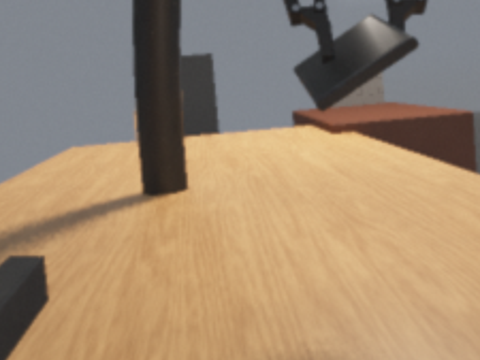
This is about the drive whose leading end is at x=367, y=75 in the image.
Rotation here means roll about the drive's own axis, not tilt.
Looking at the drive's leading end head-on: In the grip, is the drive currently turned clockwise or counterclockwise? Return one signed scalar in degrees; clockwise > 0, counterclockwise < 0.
-29

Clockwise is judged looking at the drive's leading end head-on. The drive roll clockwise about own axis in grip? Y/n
no

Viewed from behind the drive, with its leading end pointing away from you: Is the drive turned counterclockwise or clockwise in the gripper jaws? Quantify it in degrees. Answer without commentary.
29° clockwise
